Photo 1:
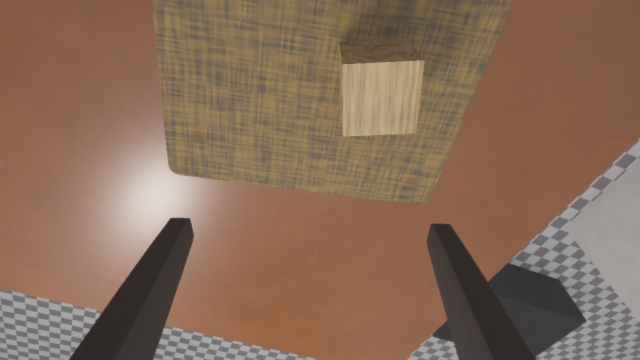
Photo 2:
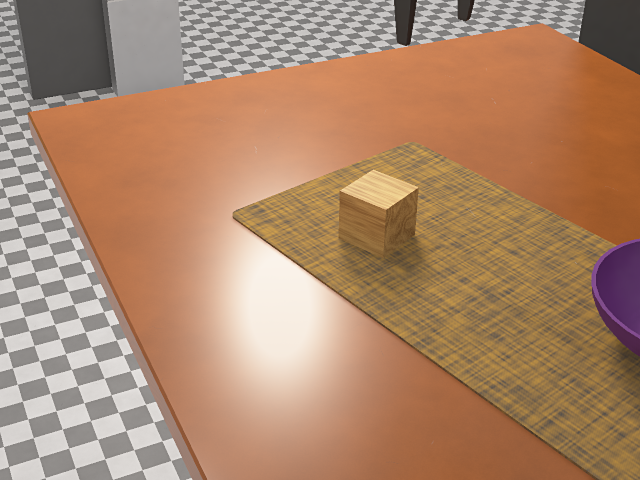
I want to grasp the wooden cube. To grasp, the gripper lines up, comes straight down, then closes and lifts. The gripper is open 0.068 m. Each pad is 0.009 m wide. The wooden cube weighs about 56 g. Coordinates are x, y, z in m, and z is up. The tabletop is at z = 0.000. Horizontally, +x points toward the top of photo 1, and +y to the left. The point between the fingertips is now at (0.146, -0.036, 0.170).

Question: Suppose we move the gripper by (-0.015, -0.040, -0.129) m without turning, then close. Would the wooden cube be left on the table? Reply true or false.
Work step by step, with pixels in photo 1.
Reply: Open fingertips: (325, 97) and (438, 100)
Their height above the table: 0.041 m
Way in: clear.
The fingers overlap it by 0.004 m from their tips.
Width at the pads: 0.045 m
Once gripped, the pads press on it about 5° from head-on.
Weight: about 56 g
Center of mass: (376, 86), 0.001 m horizontally from the middle of where it's gripped
The pads can hold that.
Answer: false

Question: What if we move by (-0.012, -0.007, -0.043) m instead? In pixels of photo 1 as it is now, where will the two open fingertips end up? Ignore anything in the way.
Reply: (245, 176) and (413, 180)

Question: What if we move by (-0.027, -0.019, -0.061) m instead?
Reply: (281, 179) and (426, 183)
